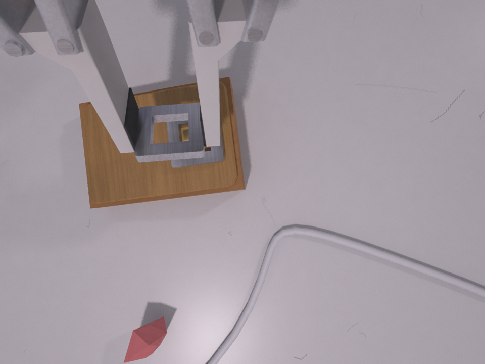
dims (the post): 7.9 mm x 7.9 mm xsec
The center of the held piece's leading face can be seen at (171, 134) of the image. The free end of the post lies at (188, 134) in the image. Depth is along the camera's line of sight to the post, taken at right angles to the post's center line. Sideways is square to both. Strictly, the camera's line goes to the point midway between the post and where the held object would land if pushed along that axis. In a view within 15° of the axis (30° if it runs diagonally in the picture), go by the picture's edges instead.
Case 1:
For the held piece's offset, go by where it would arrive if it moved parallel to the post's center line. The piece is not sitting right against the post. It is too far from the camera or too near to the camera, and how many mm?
Too far from the camera, by 1.1 mm.
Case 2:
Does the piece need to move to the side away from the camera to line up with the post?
No
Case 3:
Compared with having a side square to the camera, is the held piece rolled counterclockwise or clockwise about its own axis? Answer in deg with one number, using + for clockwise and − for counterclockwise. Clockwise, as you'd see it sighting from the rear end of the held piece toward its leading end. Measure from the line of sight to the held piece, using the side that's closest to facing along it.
12.4
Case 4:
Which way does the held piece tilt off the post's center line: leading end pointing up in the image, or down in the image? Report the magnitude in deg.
31.7 degrees down
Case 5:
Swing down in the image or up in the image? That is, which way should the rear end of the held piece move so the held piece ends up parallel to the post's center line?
down
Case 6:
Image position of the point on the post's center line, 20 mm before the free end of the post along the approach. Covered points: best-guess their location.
(174, 127)
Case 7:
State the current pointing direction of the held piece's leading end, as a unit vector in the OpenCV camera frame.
[0.00, 0.54, 0.84]
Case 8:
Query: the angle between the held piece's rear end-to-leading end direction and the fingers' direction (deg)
0.0
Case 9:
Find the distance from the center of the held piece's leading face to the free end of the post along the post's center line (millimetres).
16.4
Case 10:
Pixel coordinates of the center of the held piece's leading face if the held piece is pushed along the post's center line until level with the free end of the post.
(183, 140)
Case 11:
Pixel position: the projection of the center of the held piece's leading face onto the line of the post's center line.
(177, 128)
